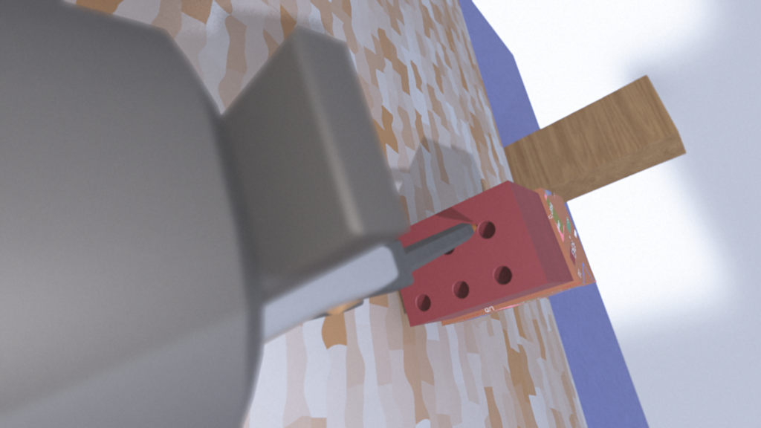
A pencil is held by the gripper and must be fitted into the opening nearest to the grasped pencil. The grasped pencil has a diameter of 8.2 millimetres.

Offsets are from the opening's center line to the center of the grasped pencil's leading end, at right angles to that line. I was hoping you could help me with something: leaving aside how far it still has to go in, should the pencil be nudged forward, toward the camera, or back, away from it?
forward
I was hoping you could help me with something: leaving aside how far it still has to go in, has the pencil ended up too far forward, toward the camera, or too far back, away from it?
back
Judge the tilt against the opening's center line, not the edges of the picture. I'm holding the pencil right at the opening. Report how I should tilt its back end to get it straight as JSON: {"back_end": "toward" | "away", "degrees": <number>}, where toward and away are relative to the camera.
{"back_end": "away", "degrees": 11}
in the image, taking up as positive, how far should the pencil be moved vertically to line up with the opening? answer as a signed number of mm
-1 mm
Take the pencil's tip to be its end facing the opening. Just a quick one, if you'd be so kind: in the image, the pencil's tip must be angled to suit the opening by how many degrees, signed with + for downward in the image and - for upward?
+10°
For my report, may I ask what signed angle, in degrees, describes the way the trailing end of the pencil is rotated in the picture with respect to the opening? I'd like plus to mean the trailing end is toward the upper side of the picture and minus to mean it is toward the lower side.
-10°
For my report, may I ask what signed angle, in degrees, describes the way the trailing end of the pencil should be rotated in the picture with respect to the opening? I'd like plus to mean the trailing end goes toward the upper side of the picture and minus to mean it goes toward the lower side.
+10°
